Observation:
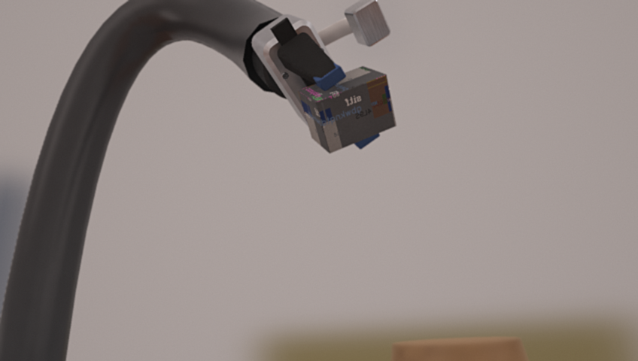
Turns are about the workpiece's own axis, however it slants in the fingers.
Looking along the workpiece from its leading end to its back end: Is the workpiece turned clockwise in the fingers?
yes

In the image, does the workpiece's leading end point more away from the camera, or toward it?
toward
